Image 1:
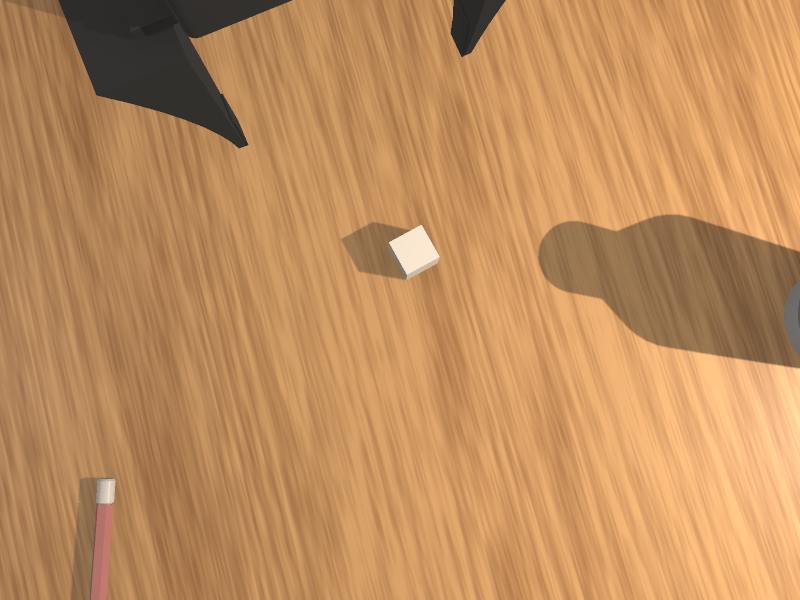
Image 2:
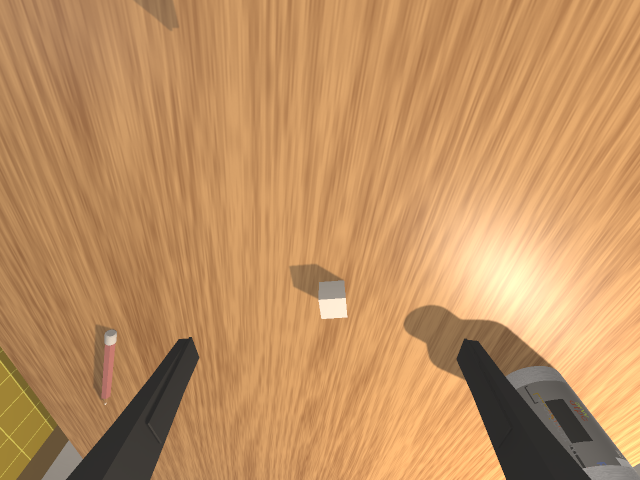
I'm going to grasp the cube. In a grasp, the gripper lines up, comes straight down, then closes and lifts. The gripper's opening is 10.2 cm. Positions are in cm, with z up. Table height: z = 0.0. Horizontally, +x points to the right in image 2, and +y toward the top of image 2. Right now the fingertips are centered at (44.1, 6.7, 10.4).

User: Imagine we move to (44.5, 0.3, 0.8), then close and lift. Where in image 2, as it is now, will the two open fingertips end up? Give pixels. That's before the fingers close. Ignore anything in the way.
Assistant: (266, 297) and (394, 297)

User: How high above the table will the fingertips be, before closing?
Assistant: 0.8 cm

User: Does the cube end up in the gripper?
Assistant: Yes.

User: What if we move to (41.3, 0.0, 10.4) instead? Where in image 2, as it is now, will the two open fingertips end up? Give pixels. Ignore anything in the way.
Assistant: (173, 431) and (370, 433)

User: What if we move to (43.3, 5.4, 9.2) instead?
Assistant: (195, 343) and (421, 345)

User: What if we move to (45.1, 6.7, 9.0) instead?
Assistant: (233, 320) and (469, 321)

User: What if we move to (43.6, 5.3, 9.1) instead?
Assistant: (203, 343) and (428, 344)

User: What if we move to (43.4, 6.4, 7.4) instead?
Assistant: (208, 299) and (418, 300)

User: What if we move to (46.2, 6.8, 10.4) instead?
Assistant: (250, 345) and (515, 347)
